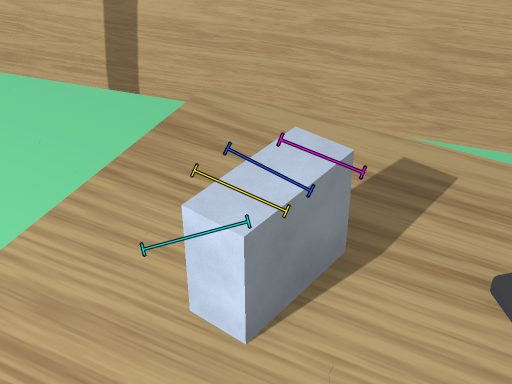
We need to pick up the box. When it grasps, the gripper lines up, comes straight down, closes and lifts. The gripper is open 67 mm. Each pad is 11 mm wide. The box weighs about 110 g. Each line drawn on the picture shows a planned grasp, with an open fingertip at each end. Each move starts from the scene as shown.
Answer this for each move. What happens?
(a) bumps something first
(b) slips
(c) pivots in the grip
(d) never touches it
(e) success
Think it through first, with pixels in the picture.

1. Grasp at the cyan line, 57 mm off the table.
Open fingertips: [143, 249] and [248, 221]
Way in: a finger hits the box at [253, 189].
Answer: a

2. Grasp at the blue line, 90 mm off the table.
Open fingertips: [227, 148] and [310, 190]
Way in: clear.
Between the pads: nothing. They close 6 mm short of it.
Answer: d
